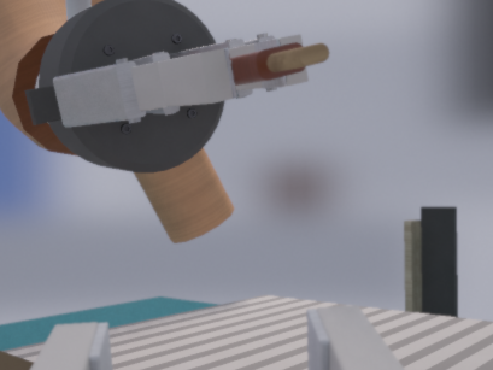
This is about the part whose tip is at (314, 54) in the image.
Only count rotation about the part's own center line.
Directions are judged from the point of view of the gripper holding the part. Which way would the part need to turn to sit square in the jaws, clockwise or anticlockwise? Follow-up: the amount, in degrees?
anticlockwise, 2°
